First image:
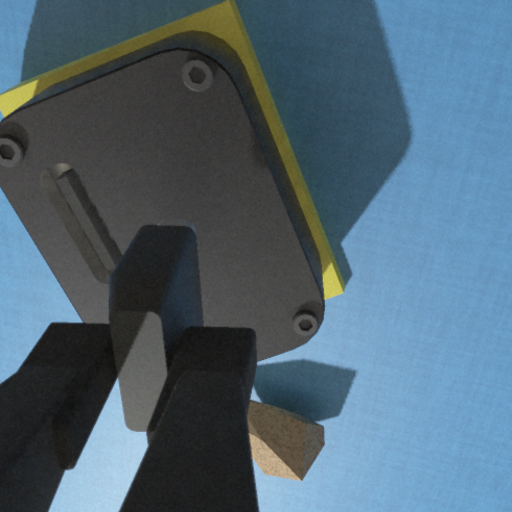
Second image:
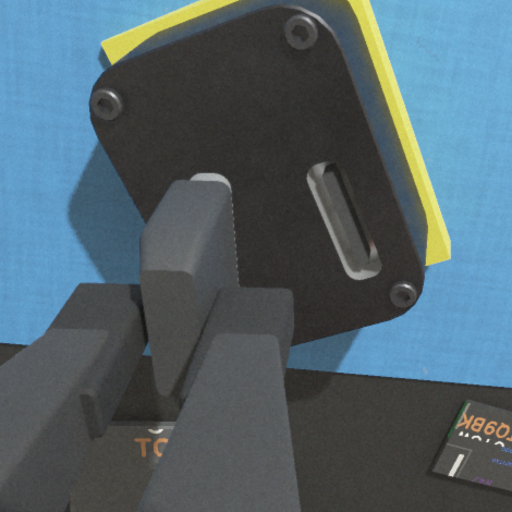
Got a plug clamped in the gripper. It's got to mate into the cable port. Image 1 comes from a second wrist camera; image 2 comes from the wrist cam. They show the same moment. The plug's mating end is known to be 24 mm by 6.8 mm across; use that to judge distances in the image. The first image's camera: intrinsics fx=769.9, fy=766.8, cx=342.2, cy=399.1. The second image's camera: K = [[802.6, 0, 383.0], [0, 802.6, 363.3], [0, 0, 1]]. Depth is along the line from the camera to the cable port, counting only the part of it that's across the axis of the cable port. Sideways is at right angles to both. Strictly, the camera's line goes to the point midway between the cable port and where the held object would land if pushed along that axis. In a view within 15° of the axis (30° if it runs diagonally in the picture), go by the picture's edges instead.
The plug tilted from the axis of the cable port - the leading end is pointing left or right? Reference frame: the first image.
Right
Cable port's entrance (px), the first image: [86, 226]
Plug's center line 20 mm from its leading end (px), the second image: [190, 299]
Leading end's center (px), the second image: [215, 241]
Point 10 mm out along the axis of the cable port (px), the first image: [73, 245]
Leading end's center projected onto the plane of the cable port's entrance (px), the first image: [192, 246]
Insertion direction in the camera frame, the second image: [0.08, -0.57, 0.82]
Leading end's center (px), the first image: [181, 283]
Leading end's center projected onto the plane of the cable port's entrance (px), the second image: [239, 198]
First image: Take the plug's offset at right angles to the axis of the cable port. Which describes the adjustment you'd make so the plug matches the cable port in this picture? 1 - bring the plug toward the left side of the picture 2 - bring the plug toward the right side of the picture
1
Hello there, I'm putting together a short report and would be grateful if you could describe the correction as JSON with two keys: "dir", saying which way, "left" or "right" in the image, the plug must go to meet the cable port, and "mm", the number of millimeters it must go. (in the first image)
{"dir": "left", "mm": 19}
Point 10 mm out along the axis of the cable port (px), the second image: [338, 247]
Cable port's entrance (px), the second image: [345, 223]
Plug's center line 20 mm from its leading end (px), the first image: [157, 339]
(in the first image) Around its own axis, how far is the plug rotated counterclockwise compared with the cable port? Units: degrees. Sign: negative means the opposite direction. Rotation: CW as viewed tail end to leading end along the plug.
-21
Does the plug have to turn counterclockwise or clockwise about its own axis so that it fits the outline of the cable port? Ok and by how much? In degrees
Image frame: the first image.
21° counterclockwise
